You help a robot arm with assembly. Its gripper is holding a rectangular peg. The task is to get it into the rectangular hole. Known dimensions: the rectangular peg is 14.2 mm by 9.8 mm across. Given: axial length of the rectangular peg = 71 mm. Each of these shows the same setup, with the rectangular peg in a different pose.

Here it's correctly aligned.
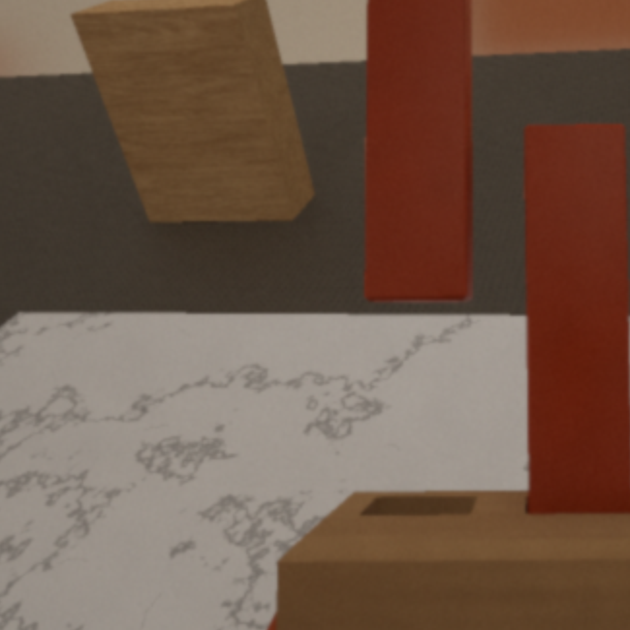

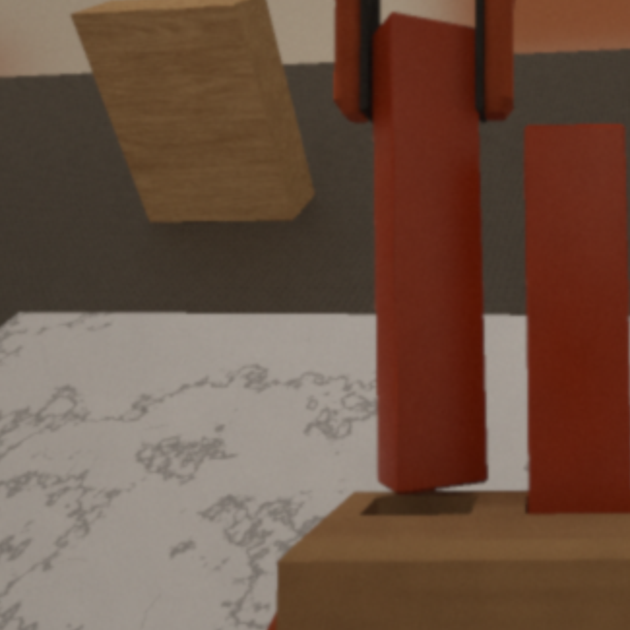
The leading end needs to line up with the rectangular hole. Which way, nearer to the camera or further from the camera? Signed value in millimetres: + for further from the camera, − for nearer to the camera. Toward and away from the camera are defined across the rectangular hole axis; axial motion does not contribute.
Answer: -5.9
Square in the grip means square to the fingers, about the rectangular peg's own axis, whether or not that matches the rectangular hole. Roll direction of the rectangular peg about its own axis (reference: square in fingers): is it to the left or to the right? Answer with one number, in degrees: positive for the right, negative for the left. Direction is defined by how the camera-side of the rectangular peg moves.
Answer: +30
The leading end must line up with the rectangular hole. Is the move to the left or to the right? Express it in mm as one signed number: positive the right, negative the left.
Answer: -1.7
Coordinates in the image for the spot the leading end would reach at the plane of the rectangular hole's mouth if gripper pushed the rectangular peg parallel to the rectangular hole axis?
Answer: (432, 494)

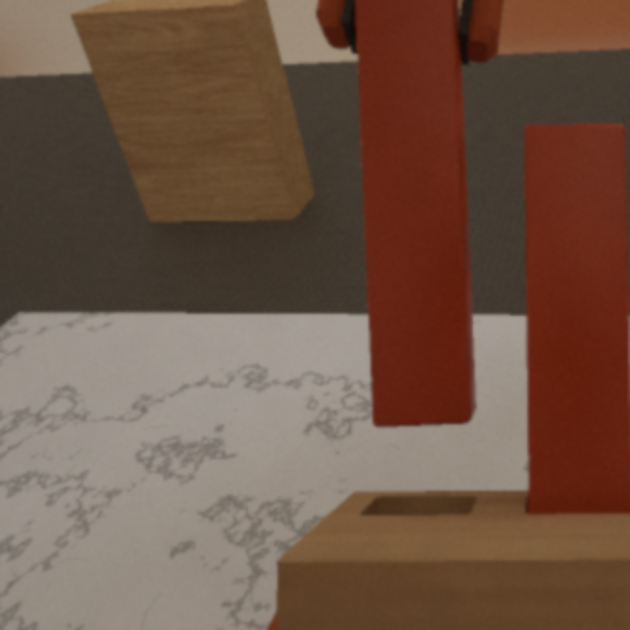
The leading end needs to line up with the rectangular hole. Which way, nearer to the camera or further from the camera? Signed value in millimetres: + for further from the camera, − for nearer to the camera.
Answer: -5.1
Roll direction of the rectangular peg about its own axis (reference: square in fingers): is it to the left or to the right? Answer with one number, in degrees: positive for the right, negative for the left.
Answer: -1
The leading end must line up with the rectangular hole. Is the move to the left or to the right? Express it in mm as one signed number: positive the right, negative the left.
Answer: -0.8
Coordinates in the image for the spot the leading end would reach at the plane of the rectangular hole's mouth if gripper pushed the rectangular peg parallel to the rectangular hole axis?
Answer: (426, 496)

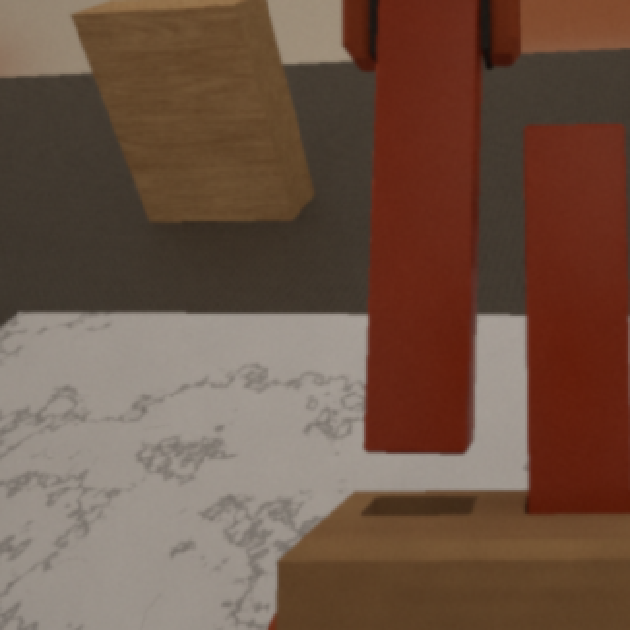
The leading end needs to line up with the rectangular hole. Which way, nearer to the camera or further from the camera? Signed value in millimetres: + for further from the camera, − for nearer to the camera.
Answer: 0.0
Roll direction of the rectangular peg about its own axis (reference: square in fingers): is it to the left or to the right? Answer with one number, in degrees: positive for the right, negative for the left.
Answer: 0
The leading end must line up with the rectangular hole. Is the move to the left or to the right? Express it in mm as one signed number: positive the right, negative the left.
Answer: 0.0
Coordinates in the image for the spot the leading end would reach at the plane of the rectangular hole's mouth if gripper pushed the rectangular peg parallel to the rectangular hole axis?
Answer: (421, 505)
